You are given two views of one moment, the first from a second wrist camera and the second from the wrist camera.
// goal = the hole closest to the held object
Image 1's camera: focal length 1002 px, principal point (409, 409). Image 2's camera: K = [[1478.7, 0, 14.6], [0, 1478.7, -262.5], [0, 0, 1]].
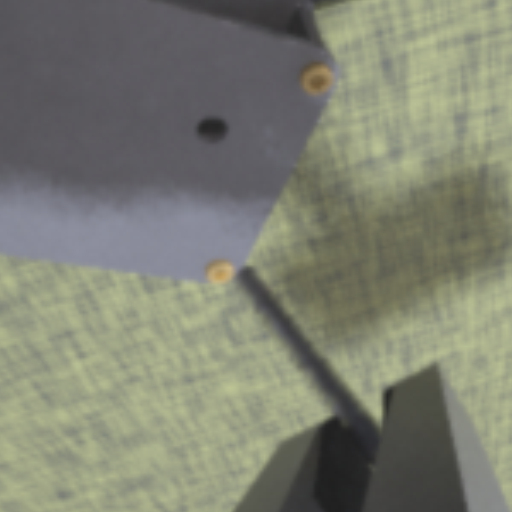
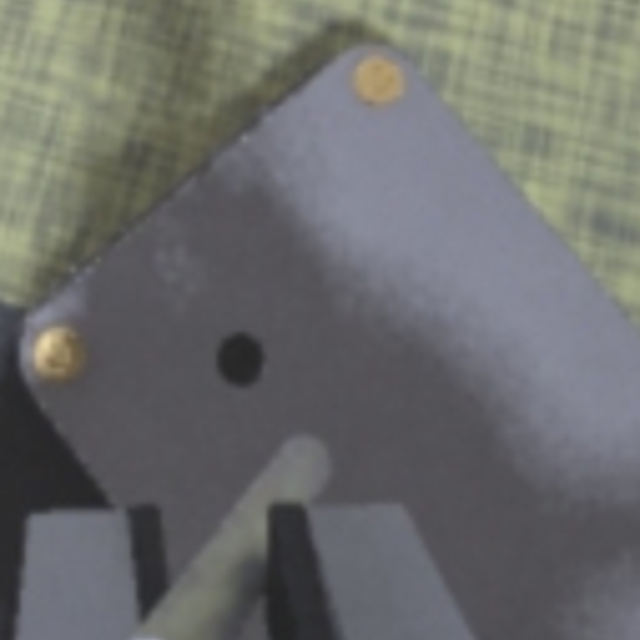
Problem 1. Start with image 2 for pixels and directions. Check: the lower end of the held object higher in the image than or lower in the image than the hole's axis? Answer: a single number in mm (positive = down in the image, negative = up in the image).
5
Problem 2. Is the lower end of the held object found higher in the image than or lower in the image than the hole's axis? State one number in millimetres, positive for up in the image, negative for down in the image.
-5
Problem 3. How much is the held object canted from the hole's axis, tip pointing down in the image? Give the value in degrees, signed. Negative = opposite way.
-1
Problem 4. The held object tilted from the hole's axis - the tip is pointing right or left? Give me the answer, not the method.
Right
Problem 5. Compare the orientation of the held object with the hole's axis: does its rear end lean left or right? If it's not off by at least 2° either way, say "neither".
Left
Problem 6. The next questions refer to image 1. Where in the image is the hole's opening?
(212, 130)
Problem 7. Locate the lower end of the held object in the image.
(245, 278)
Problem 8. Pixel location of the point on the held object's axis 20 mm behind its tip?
(300, 348)
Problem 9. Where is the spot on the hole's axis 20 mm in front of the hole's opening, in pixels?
(231, 199)
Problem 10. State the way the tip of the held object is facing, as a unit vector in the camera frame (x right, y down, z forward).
[-0.53, -0.62, 0.58]
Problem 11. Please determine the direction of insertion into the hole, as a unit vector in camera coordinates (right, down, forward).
[-0.29, -0.79, 0.54]
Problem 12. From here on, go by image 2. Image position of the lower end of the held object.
(304, 463)
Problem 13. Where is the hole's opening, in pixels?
(241, 360)
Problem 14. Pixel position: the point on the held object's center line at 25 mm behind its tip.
(267, 519)
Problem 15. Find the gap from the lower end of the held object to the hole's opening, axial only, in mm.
44
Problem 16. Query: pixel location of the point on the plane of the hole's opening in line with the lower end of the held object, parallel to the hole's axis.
(240, 404)
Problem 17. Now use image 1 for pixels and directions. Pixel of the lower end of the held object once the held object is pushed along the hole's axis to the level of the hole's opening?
(199, 112)
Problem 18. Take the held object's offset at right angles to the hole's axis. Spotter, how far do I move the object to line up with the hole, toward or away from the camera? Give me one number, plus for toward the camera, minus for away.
-5 mm
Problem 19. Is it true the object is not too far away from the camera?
Yes
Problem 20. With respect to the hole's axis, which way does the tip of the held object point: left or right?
Left
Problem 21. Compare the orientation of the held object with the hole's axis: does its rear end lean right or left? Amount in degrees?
16° right
